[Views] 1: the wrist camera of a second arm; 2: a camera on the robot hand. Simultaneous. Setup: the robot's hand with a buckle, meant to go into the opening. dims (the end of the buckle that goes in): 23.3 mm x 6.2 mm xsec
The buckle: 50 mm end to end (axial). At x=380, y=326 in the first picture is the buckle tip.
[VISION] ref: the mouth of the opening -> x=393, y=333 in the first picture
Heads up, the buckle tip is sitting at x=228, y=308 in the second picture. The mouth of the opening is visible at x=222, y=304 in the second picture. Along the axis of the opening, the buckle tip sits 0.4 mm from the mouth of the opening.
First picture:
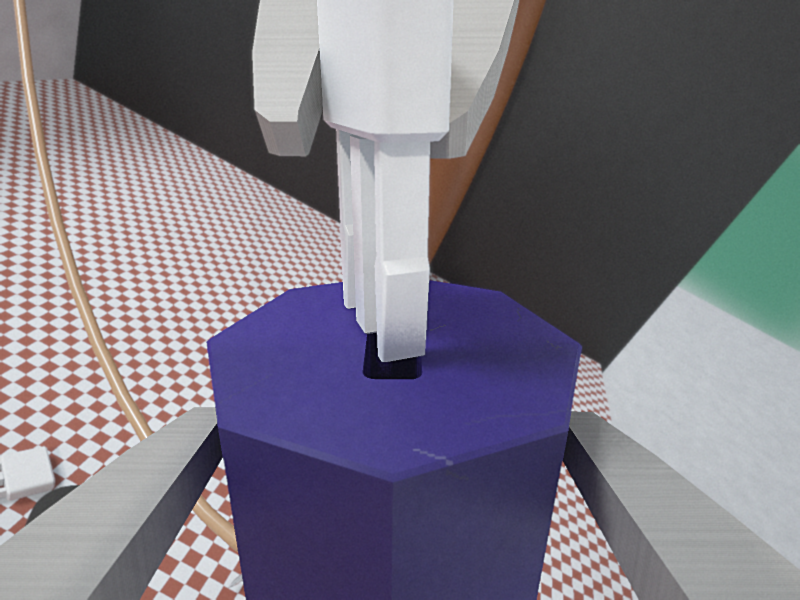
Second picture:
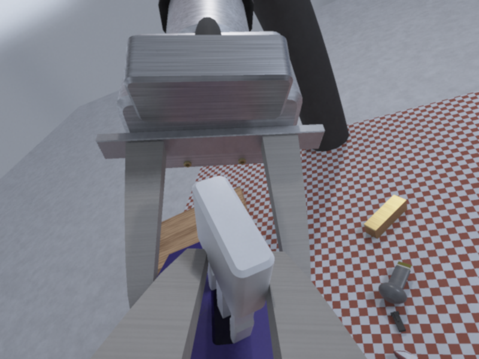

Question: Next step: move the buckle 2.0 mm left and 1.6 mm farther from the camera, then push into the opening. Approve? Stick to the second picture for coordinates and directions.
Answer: Not yet. Turn the buckle 19.8 deg clockwise, as seen from its rear end. Then make that move, and push it straight in.
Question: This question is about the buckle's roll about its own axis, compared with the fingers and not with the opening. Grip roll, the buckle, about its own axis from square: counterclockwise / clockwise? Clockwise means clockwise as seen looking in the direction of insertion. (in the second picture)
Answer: Counterclockwise
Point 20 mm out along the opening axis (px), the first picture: x=394, y=200
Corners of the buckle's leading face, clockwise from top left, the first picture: x=343, y=303, x=378, y=298, x=426, y=354, x=382, y=362
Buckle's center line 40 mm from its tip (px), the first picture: x=375, y=27
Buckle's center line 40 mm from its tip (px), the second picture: x=229, y=242
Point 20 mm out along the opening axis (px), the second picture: x=220, y=275
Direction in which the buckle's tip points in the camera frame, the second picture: [-0.03, 0.70, 0.71]
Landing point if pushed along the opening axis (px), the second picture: x=228, y=309
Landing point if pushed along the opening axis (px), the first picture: x=380, y=328
